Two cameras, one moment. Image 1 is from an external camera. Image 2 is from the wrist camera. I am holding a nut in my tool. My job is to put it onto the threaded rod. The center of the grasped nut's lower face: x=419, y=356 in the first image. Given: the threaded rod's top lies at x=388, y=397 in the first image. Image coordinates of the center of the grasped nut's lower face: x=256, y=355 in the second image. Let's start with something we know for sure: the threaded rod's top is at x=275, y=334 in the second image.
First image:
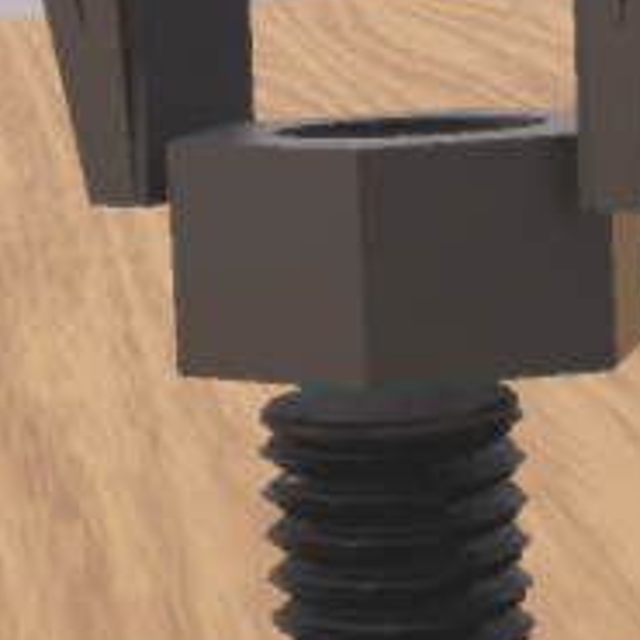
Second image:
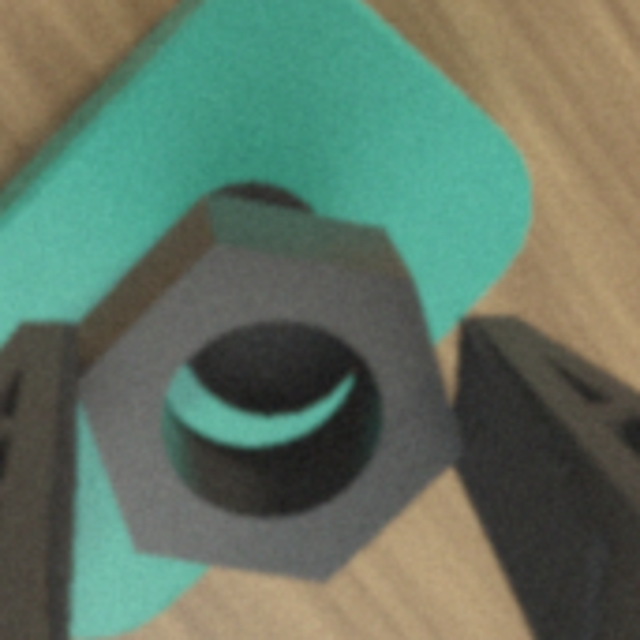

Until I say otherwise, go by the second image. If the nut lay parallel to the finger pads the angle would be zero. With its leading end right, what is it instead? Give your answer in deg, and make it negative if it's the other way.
0
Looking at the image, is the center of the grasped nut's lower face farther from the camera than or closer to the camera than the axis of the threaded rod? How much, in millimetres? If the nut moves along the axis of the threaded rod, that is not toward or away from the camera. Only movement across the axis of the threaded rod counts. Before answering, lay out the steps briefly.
The second image: leading end at x=256, y=355, threaded rod at x=275, y=334
The first image: leading end at x=419, y=356, threaded rod at x=388, y=397
Let g be the gap along the axis, d the offset away from the second image's camera, and s the offset to the right in the second image
s ≈ -1.9 mm
In the second image it looks 1.2 mm out along the axis: 0.33 g + 0.94 d + 0.02 s = 1.2
In the first image it looks 2.3 mm out along the axis: 0.98 g + 0.18 d + 0.04 s = 2.3
Solving: g = 2.3 mm, d = 0.5 mm
=> Farther, 0.5 mm
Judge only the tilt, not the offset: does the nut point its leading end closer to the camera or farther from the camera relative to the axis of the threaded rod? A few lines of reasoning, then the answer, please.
If it were straight, the nut would be seen about 20° from end-on
It's seen about 22° from end-on
Its rear end leans 22 - 20 = 2° farther from the camera, so its leading end points closer to the camera
=> Closer
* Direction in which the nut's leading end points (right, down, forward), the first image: [0.05, 0.99, 0.11]
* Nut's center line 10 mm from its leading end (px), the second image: x=268, y=403
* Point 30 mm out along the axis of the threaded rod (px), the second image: x=322, y=476
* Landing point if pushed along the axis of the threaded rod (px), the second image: x=254, y=346
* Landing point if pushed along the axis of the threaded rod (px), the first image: x=422, y=395
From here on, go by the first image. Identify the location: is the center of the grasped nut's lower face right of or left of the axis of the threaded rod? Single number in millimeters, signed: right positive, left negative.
+2.0
